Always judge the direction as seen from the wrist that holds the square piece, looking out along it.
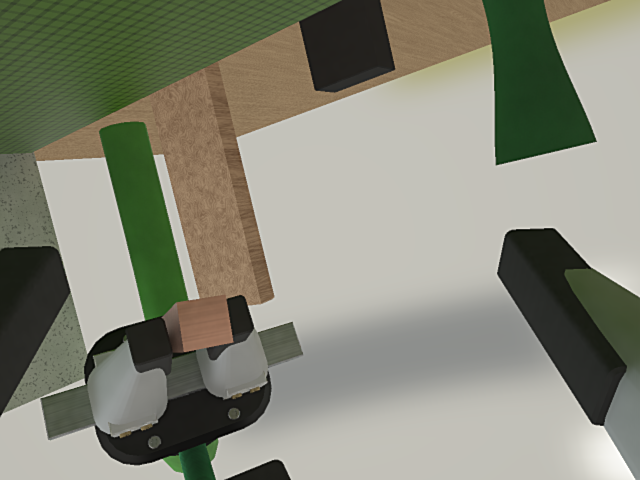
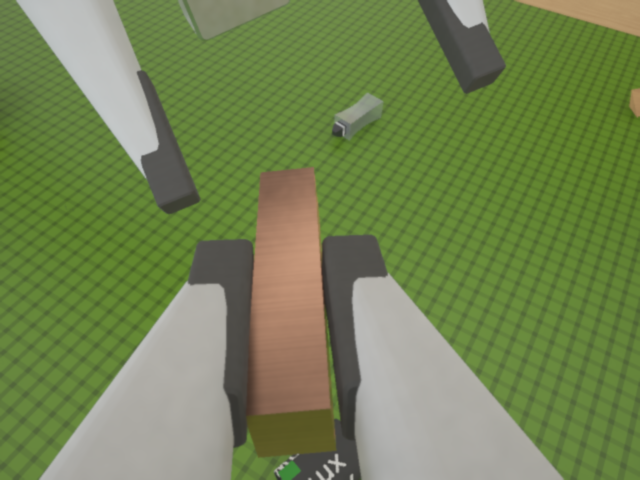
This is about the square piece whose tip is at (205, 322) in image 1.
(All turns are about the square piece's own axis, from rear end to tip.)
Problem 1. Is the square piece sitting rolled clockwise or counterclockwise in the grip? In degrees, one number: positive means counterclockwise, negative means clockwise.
5.9
